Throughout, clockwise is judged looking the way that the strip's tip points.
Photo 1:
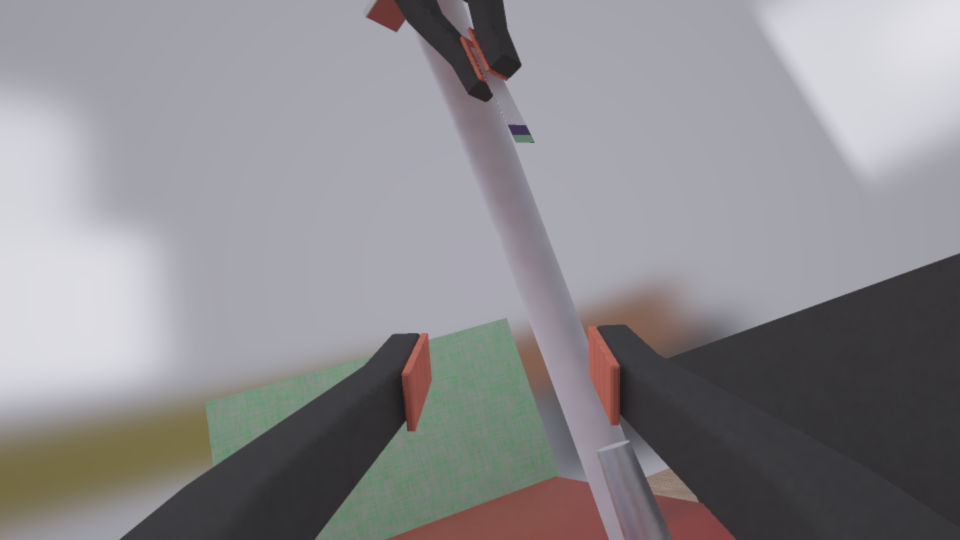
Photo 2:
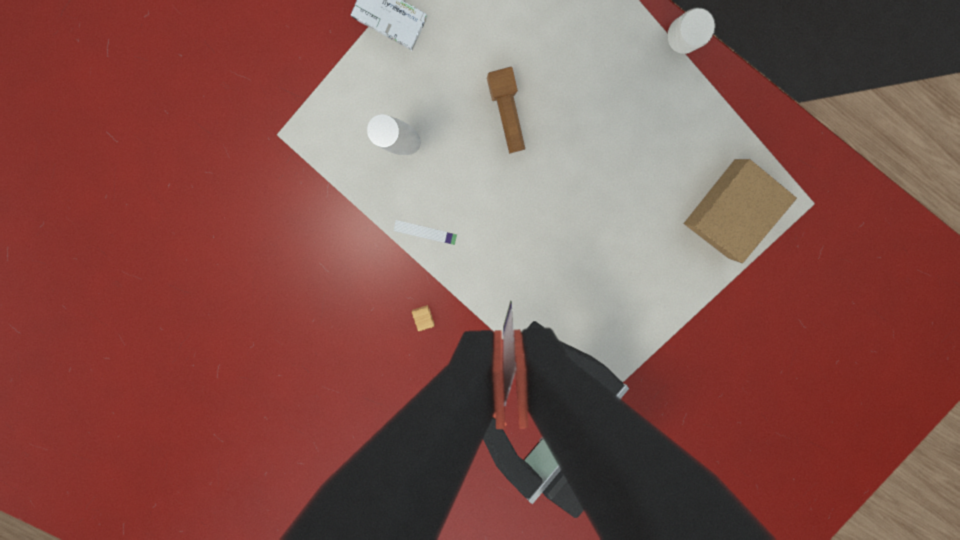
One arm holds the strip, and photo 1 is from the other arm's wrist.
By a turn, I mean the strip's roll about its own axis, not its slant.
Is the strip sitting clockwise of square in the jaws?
Yes
